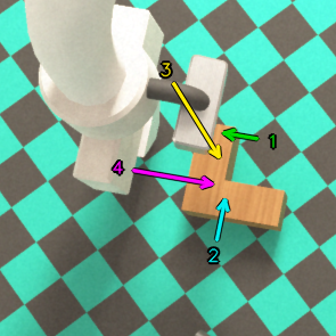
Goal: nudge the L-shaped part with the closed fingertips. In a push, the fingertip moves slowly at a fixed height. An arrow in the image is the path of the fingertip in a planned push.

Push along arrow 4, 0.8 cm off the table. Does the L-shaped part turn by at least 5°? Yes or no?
No
